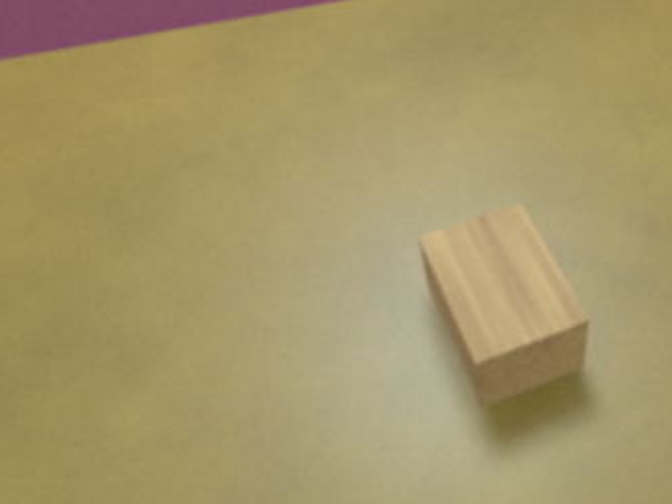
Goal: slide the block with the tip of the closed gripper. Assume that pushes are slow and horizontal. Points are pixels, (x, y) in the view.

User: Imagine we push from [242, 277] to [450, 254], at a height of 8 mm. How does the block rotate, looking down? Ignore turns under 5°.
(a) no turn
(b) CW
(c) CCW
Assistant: b
